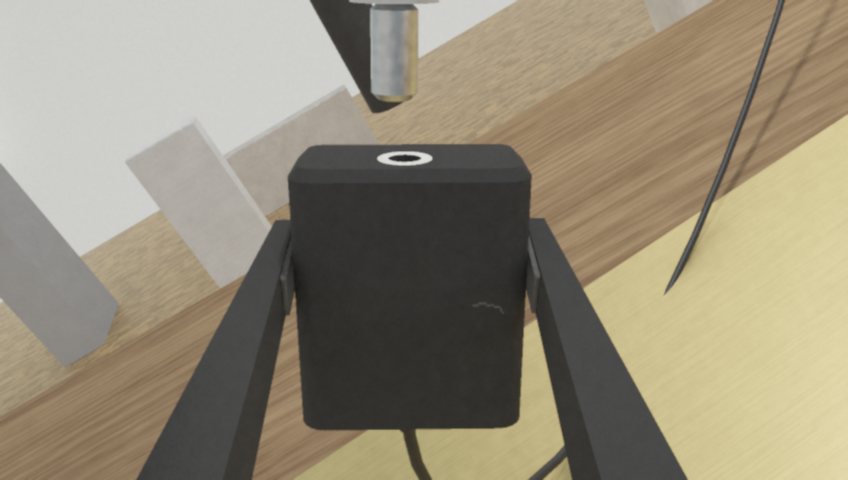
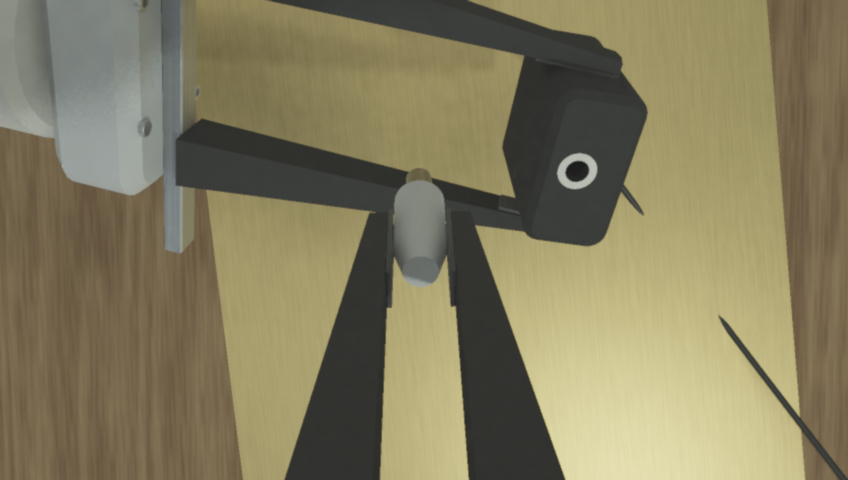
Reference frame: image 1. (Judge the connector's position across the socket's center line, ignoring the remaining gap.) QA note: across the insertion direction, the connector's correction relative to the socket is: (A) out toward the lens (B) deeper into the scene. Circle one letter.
B

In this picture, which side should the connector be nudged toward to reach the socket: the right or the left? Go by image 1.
It should be nudged toward the right.
